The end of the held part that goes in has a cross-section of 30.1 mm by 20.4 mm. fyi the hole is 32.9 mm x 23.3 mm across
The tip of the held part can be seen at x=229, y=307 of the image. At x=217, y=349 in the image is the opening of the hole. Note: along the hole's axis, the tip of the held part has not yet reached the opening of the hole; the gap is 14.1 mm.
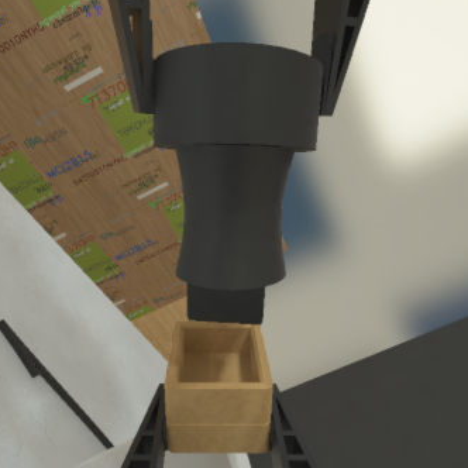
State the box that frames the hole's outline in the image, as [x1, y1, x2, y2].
[176, 325, 260, 380]
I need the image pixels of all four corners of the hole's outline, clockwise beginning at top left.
x=183, y=325, x=250, y=325, x=260, y=380, x=176, y=380
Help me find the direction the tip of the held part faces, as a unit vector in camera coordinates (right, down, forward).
[-0.02, 0.95, 0.30]
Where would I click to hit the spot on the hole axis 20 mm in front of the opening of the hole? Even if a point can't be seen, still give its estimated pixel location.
x=218, y=290
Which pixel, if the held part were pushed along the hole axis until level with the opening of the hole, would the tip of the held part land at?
x=228, y=347
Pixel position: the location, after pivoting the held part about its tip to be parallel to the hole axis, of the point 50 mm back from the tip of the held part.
x=233, y=127
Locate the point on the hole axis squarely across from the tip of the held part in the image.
x=218, y=308
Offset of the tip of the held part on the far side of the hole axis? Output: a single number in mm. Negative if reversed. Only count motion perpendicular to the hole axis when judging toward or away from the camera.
1
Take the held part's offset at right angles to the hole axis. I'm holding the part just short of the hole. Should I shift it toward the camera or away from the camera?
I should shift it toward the camera.
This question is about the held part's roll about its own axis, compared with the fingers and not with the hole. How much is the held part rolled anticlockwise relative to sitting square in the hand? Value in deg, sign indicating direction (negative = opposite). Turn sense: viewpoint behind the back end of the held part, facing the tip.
-26
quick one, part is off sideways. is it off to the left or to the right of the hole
to the right
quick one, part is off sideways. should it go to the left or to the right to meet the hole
to the left
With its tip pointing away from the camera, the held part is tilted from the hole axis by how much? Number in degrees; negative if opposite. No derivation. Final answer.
-8
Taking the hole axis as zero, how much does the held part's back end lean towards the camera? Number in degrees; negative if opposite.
-8
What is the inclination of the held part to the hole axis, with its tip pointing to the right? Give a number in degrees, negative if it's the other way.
-1
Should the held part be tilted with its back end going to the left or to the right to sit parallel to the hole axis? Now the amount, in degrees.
left, 1°
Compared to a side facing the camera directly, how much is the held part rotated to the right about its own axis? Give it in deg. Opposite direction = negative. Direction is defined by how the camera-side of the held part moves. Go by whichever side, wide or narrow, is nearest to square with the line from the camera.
-5
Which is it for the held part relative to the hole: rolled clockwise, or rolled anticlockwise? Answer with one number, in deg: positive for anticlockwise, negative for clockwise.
-8
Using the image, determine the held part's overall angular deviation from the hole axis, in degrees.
8°
